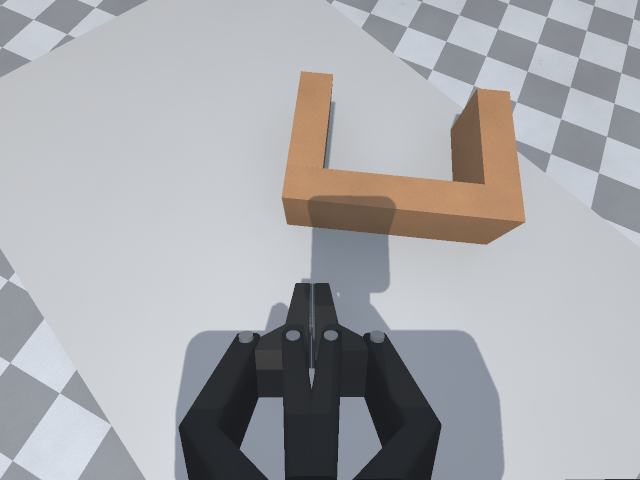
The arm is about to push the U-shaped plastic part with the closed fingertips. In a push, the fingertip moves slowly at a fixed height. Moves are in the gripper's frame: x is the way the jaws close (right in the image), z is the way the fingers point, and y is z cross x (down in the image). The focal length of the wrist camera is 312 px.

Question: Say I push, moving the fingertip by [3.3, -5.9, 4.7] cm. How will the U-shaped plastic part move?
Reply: It slides, and turns clockwise by about 20° (seen from above).

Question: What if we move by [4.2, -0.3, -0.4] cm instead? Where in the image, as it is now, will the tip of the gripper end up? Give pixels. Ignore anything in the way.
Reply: [405, 301]

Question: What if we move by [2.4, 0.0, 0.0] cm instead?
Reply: [363, 302]

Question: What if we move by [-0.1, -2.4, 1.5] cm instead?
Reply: [309, 242]
